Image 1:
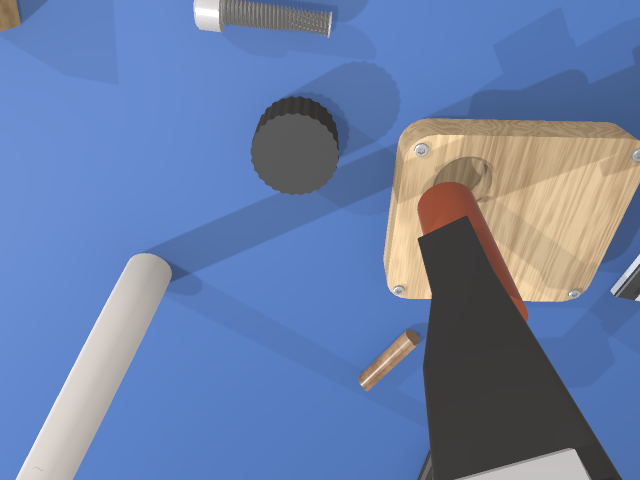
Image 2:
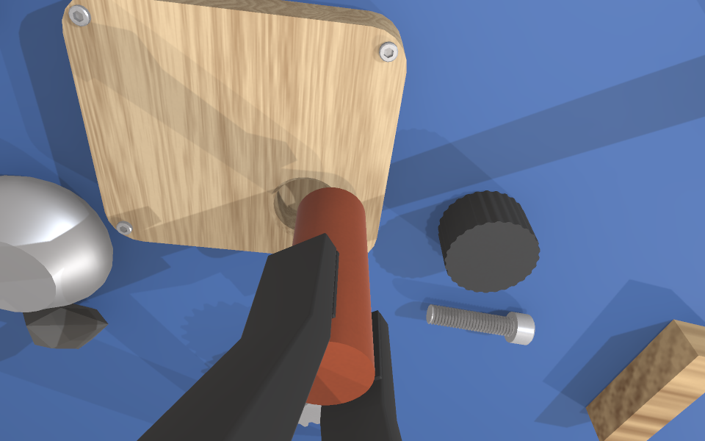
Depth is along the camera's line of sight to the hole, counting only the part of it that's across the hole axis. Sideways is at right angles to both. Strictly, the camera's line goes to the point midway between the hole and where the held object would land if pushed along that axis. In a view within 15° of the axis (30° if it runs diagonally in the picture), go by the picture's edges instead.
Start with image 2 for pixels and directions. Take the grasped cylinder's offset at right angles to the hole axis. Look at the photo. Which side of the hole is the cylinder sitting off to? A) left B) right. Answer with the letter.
B
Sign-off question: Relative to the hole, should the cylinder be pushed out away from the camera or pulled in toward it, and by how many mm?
Out away from the camera, 4.5 mm
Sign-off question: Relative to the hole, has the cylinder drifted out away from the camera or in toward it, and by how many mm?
In toward the camera, 4.5 mm
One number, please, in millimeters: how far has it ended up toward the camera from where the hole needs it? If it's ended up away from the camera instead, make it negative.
+4.5 mm
